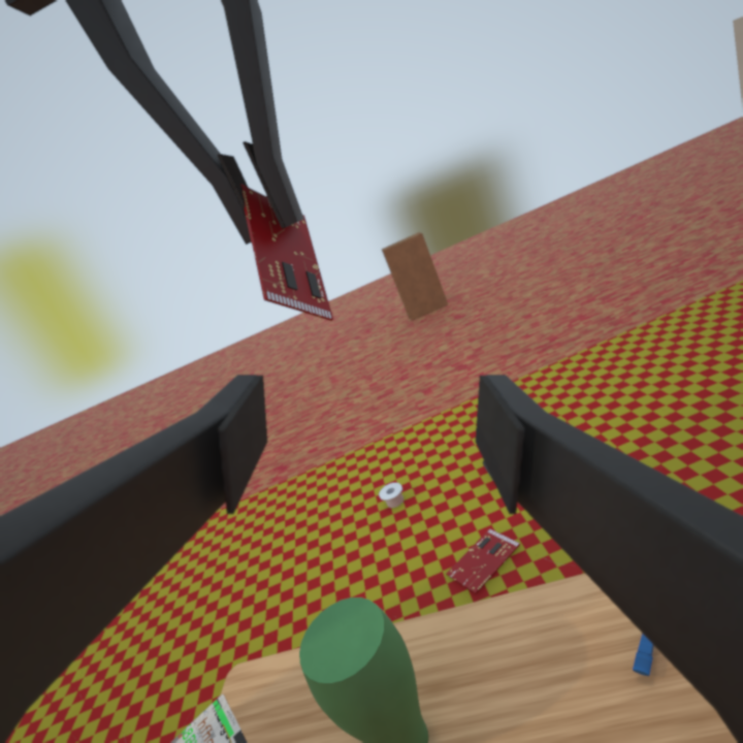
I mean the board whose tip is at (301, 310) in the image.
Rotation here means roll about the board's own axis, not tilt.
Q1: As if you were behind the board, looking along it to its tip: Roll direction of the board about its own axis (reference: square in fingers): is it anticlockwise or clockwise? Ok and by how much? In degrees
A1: Clockwise, 26 degrees
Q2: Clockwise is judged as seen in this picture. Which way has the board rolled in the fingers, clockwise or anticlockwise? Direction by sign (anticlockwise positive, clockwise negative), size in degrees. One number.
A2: 26
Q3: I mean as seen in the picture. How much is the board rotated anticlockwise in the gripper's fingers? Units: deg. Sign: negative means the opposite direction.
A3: 26
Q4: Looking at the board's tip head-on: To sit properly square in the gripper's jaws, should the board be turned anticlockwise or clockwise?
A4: Clockwise
